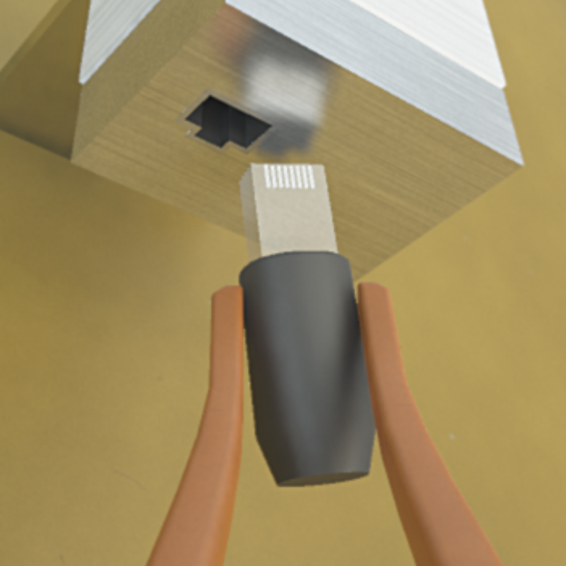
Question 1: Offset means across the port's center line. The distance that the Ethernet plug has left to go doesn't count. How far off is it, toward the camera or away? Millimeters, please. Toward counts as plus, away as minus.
-7.0 mm
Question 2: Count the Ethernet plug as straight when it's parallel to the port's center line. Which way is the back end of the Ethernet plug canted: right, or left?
It's canted right.
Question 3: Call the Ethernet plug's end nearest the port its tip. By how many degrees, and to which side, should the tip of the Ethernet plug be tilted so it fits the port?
5.1° to the right
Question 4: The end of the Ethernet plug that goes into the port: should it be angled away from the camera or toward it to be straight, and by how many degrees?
Away from the camera, 15.7°
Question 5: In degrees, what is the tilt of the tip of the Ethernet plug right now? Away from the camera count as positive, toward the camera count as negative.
-15.7°
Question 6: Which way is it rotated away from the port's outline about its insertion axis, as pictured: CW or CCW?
CCW
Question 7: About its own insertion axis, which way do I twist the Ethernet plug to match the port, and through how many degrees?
Clockwise, through 22.2 degrees.
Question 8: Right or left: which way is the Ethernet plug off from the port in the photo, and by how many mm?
Right, 7.8 mm
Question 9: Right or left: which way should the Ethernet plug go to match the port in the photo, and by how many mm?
Left, 7.8 mm
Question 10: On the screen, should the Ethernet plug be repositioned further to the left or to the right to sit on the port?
It should be repositioned further to the left.
